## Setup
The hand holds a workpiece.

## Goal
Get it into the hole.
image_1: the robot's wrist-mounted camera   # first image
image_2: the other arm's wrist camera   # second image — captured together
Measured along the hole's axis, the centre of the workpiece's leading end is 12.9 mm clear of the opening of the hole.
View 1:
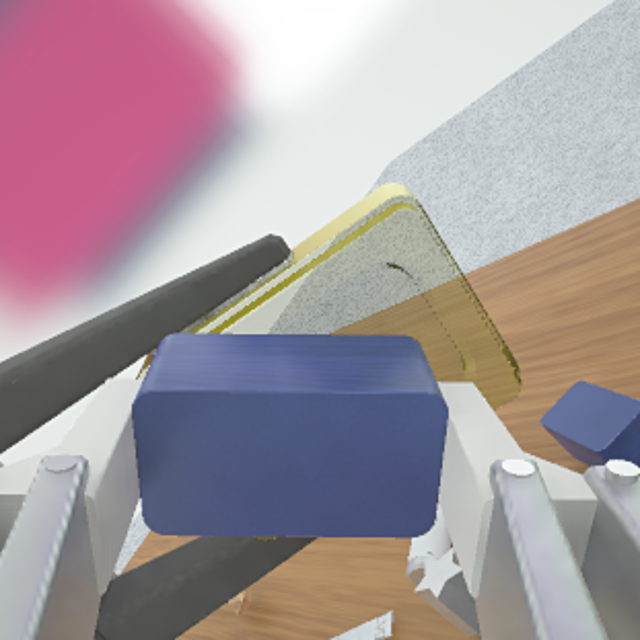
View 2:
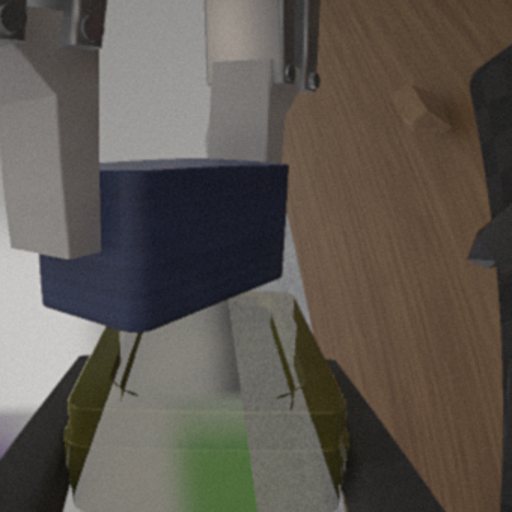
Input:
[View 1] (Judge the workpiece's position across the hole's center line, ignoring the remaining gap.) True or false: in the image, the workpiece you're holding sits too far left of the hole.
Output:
True

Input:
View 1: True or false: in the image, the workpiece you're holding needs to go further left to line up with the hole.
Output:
False

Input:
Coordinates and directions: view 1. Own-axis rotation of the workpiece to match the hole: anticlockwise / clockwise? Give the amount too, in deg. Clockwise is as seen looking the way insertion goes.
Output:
anticlockwise, 36°

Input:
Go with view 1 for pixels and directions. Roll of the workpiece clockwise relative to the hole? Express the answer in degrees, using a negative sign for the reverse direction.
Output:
+36

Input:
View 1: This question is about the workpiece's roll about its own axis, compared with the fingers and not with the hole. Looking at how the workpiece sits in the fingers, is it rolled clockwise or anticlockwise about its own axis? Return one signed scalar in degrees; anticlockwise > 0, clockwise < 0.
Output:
0

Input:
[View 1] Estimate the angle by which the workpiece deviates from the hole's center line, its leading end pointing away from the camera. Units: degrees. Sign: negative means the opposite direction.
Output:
0

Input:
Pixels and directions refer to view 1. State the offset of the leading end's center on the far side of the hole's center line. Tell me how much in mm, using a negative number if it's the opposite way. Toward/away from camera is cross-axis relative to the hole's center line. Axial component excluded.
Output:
-4.8

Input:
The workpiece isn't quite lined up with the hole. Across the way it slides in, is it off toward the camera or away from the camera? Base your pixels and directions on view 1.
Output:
toward
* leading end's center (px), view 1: [290, 401]
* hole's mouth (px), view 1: [327, 394]
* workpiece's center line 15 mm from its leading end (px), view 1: [289, 433]
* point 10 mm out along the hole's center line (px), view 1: [329, 413]
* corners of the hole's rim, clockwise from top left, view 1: [177, 404], [397, 257], [479, 384], [268, 509]
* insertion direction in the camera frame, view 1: [0.00, -0.46, 0.89]
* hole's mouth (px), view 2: [208, 333]
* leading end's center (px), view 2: [172, 287]
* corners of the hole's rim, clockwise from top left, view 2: [148, 296], [268, 298], [300, 391], [114, 388]
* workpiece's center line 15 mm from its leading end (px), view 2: [172, 222]
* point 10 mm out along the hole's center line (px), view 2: [209, 294]
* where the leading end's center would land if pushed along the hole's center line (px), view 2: [172, 339]
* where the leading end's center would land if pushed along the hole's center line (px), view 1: [290, 377]
